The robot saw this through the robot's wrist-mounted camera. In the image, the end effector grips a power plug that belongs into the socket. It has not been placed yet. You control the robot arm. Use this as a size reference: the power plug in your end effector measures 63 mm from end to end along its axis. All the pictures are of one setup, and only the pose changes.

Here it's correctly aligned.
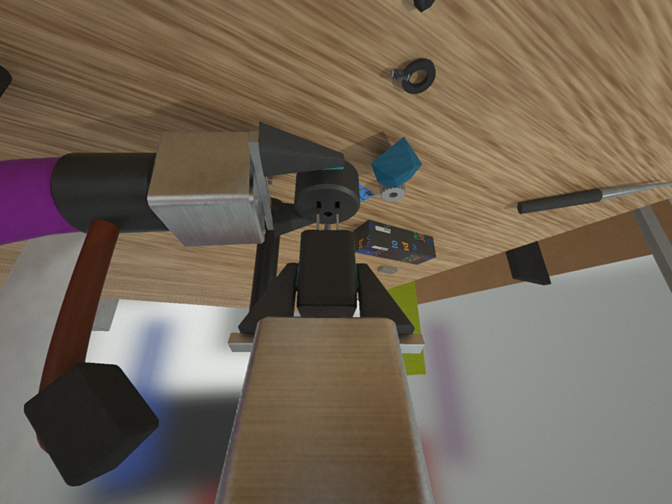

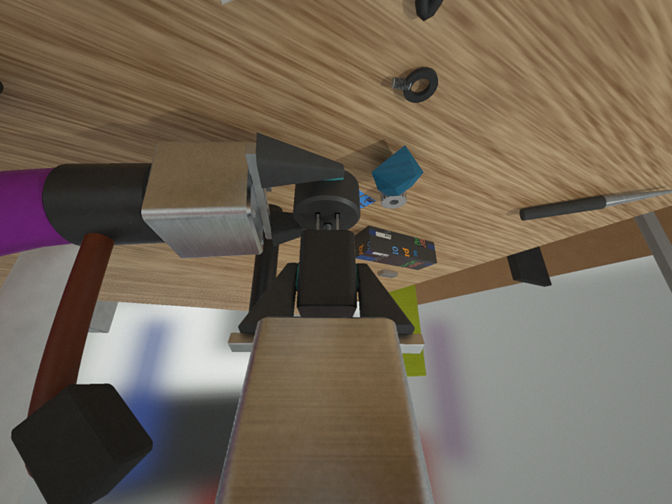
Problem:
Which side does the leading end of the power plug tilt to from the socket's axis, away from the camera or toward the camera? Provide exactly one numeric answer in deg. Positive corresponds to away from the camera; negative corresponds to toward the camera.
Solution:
0
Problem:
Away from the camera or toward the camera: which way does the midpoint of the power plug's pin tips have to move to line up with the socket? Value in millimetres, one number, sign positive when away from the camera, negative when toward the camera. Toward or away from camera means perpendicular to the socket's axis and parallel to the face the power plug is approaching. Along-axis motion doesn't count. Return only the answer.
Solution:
-0.1
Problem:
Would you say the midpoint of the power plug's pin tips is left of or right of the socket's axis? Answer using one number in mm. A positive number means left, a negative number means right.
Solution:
-0.1
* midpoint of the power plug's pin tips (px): (327, 220)
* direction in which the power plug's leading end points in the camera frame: [0.00, -0.90, 0.44]

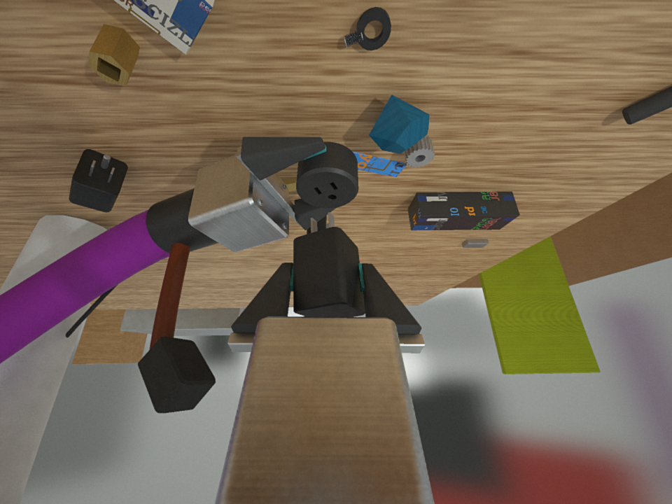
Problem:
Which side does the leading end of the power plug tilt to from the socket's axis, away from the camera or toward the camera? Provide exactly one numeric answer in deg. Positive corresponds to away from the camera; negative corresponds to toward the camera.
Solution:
0
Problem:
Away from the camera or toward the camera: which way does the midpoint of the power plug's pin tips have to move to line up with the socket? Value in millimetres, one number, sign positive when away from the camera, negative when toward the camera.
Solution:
2.7
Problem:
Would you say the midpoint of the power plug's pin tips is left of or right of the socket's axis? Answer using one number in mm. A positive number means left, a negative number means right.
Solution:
1.6
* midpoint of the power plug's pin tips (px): (325, 220)
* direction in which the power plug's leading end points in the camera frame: [-0.06, -0.90, 0.43]

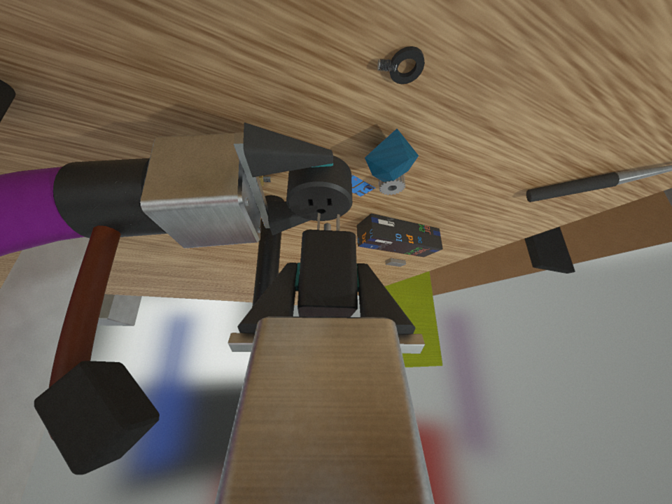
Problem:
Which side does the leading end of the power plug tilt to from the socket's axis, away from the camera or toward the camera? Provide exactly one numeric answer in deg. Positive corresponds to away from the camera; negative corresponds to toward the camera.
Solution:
0
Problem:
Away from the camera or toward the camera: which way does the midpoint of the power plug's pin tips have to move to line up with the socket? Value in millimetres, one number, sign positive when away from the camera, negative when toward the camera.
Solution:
0.2
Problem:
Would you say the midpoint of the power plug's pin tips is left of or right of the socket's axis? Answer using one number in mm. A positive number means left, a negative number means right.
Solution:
-5.2
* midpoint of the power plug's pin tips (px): (327, 220)
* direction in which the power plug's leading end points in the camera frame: [0.01, -0.91, 0.41]

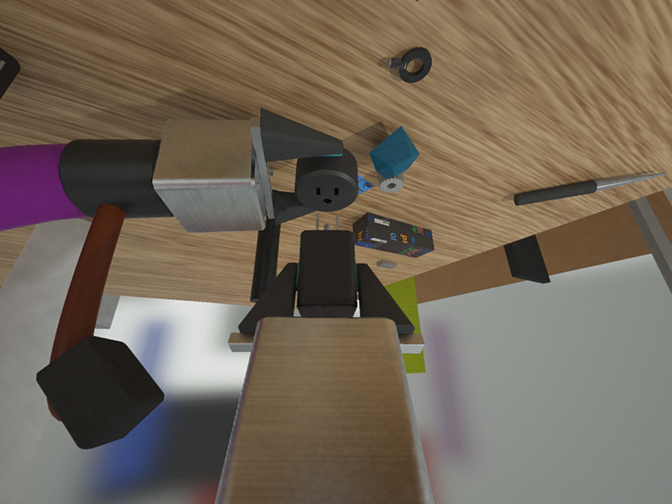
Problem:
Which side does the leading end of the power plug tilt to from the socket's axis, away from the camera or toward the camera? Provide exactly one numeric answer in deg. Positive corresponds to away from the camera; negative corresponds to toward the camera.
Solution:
0
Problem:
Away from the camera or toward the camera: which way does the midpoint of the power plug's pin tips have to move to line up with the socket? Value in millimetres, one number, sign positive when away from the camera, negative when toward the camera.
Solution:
-0.2
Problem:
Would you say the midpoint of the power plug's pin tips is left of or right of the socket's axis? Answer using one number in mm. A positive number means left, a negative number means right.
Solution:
-0.2
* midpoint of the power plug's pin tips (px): (327, 220)
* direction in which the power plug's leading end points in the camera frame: [0.00, -0.90, 0.44]

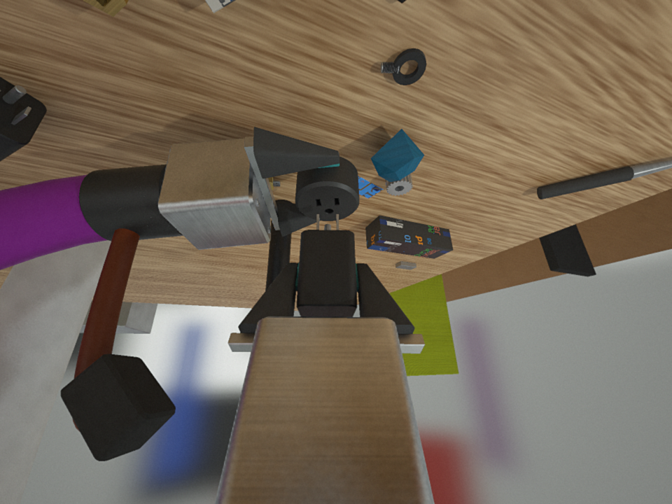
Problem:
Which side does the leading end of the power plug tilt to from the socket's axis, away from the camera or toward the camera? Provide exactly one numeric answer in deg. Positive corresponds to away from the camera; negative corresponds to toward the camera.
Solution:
0
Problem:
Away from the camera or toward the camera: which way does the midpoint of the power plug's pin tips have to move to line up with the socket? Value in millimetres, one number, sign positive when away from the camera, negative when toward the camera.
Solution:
2.7
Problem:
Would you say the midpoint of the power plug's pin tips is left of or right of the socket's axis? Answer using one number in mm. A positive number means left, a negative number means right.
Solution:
0.3
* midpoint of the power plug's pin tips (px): (327, 220)
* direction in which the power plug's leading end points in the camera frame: [0.01, -0.90, 0.44]

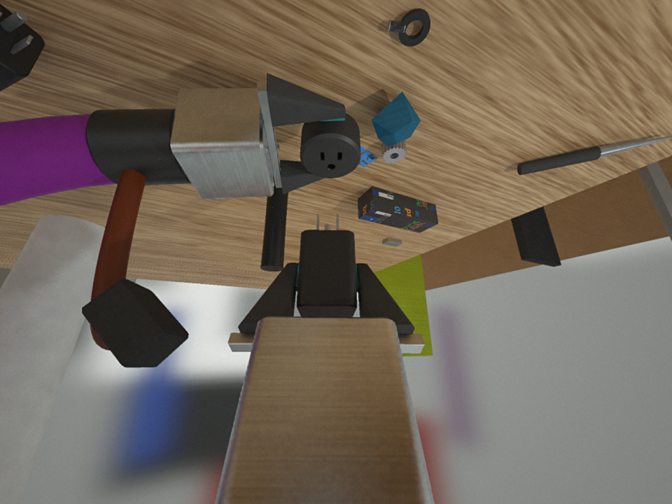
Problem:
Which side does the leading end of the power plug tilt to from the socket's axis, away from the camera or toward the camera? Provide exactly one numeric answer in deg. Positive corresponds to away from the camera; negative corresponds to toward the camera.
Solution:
3
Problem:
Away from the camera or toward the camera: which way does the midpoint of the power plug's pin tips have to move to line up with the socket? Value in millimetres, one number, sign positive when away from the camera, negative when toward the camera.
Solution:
-1.2
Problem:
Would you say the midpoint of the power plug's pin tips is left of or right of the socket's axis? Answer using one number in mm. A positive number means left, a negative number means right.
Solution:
2.1
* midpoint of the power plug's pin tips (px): (327, 220)
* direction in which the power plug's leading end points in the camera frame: [0.01, -0.90, 0.44]

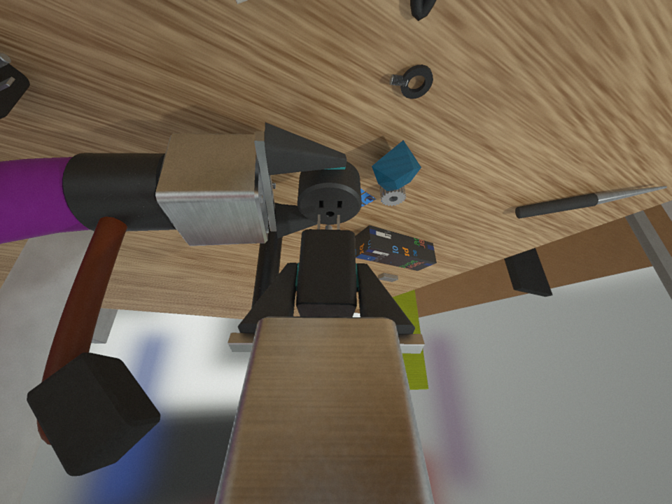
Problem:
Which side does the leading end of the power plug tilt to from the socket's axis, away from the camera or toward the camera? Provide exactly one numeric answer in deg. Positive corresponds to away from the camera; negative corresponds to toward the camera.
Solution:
-1
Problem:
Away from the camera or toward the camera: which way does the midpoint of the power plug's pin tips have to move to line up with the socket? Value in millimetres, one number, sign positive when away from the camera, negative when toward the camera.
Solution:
1.8
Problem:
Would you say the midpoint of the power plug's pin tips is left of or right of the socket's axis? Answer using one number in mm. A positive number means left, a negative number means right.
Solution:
1.0
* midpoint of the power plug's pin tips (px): (328, 221)
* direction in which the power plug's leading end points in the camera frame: [0.02, -0.89, 0.46]
